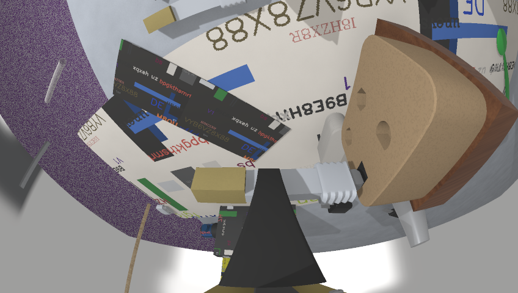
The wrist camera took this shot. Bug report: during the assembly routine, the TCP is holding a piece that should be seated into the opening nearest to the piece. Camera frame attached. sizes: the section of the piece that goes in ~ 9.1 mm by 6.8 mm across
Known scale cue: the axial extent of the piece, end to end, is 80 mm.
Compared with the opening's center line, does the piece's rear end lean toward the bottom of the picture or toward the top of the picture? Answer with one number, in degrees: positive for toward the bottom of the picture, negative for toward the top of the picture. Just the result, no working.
1
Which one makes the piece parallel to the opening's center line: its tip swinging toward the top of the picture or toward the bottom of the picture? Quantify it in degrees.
1 degree down
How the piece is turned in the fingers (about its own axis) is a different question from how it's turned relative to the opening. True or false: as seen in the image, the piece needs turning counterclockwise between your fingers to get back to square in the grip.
False
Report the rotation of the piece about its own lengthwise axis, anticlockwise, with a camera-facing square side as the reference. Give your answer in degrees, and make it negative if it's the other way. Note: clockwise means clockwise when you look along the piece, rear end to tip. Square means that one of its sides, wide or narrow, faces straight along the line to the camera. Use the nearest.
34
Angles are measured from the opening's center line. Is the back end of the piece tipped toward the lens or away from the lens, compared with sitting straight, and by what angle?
Toward the lens, 3°
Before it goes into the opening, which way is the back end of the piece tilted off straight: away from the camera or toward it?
The back end is tilted 3° toward the camera.
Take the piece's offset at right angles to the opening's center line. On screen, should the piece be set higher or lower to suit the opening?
higher
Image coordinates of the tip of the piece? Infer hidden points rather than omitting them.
x=360, y=180
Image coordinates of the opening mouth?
x=361, y=173
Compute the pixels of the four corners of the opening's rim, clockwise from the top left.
x=361, y=160, x=367, y=177, x=361, y=186, x=356, y=170
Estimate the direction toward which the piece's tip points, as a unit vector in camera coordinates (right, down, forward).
[1.00, -0.02, -0.01]
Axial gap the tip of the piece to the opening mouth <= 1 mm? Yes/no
Yes
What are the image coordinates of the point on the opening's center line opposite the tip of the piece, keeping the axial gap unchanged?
x=361, y=173
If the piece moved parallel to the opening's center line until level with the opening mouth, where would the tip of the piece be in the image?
x=360, y=180
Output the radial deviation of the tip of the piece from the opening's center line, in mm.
3.5
